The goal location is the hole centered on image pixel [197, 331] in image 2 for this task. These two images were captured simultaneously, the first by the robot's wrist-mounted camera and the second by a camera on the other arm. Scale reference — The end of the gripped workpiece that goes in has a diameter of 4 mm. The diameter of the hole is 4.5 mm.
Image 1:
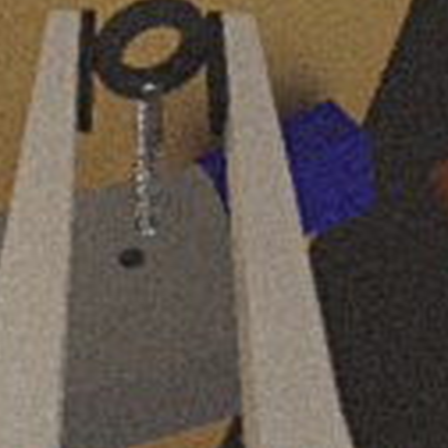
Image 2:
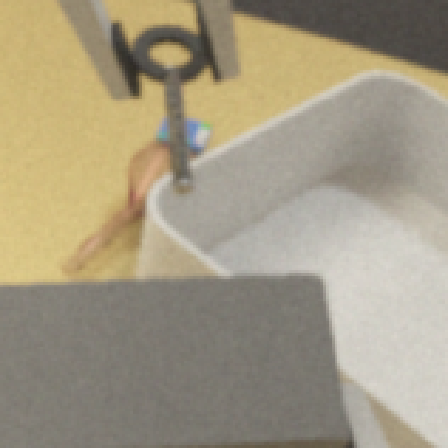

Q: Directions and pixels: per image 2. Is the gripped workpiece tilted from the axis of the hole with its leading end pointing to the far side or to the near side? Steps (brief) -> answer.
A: Leading end at (183,190)
30 mm back along its center line: (171,71)
If it were straight, that would be at (167,62)
The difference has a component of 9.2 px to the far side
At about 3.16 px/mm, that's 9.2 / 3.16 = 2.9 mm
Its back end leans asin(2.9 / 30) = 6° that way, so its leading end points to the near side
Answer: Near side
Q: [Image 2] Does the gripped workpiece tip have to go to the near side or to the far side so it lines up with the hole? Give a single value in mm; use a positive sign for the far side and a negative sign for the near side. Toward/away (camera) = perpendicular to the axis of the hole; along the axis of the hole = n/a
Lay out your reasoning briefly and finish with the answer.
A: Image 2: leading end at (183,190), hole at (197,331)
Image 1: leading end at (144,224), hole at (131,256)
Let g be the gap along the axis, d the offset away from image 2's camera, and s the offset to the right in image 2
s ≈ 0.3 mm
In image 2 it looks 25.5 mm out along the axis: 0.92 g - 0.39 d = 25.5
In image 1 it looks 4.8 mm out along the axis: 0.55 g + 0.82 d + 0.13 s = 4.8
Solving: g = 23.5 mm, d = -10.0 mm
Answer: 10.0
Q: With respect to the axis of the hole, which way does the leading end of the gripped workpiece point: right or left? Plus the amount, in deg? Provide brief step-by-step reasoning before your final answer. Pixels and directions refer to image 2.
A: Leading end at (183,190)
30 mm back along its center line: (171,71)
If it were straight, that would be at (167,62)
The difference has a component of 3.3 px right
At about 5.1 px/mm, that's 3.3 / 5.1 = 0.6 mm
Its back end leans asin(0.6 / 30) = 1° that way, so its leading end points left
Answer: 1° left
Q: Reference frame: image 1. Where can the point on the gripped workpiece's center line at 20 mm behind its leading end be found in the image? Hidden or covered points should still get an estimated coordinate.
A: (148,129)
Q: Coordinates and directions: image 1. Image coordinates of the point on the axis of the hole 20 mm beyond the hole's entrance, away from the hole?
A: (133,186)
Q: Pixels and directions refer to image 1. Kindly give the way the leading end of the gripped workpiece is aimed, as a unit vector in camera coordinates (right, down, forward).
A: [0.00, 0.79, 0.62]
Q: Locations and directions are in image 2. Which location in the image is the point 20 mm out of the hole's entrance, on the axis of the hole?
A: (186,233)
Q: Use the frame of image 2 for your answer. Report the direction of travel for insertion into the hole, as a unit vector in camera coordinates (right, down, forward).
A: [0.06, 0.92, -0.38]
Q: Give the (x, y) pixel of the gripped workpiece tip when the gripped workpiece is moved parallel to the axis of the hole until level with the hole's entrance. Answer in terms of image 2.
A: (196,308)
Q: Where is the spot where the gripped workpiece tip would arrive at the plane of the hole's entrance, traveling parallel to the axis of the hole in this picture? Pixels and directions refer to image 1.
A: (141,306)
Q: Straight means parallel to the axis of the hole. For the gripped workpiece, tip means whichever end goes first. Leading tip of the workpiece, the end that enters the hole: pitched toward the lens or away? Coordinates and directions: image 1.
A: Toward the lens
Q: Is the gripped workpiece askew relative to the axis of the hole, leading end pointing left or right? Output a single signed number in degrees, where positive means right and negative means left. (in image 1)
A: 0
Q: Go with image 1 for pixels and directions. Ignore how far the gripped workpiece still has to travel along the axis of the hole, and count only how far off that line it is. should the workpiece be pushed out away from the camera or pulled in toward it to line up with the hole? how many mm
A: pushed out away from the camera, 9.8 mm
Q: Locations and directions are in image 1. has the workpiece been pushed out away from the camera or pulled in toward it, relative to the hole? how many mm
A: pulled in toward the camera, 9.8 mm
